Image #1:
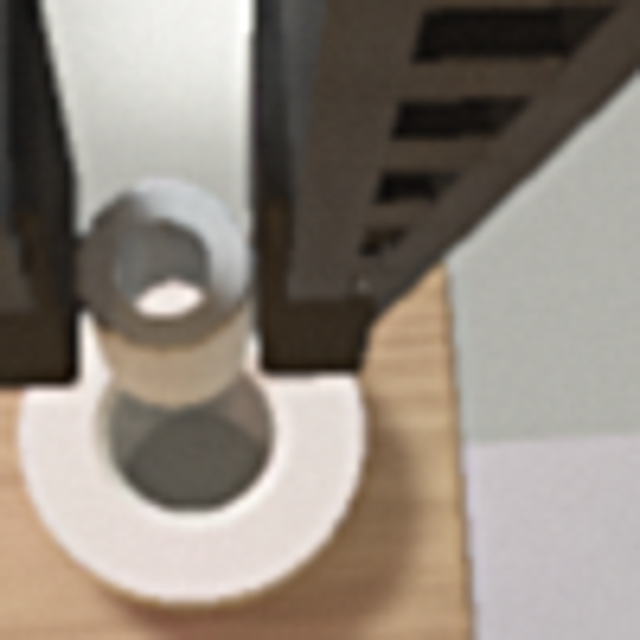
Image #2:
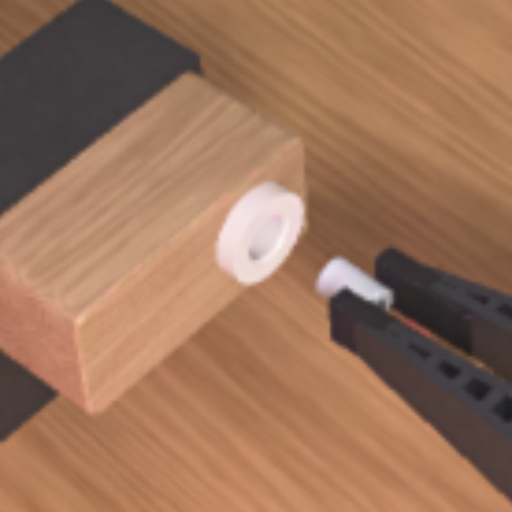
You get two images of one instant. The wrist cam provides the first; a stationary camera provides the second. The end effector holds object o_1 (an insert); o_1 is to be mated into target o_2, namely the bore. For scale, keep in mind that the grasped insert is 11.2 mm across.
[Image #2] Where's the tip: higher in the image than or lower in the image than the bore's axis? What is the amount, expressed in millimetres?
Higher, 0.7 mm
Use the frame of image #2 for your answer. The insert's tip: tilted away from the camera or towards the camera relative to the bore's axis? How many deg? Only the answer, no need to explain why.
Towards, 1°
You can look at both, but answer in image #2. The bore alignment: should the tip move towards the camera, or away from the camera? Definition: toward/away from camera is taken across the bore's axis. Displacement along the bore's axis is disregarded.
Away
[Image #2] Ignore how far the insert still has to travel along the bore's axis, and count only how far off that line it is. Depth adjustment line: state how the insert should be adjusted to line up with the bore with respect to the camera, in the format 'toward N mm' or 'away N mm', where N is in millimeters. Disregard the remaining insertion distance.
away 2.2 mm
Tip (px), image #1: [174, 328]
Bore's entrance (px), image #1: [192, 429]
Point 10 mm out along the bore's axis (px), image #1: [189, 401]
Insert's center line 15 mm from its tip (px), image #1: [164, 273]
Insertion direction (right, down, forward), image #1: [-0.07, 0.24, 0.97]
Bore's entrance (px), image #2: [269, 239]
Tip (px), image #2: [330, 275]
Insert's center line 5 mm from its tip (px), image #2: [344, 285]
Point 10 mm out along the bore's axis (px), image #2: [296, 256]
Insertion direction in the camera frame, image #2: [-0.74, -0.48, 0.48]
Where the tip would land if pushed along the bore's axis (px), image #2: [267, 234]
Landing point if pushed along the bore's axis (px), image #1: [183, 402]
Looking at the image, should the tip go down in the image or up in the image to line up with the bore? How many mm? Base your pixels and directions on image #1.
Down, 2.2 mm
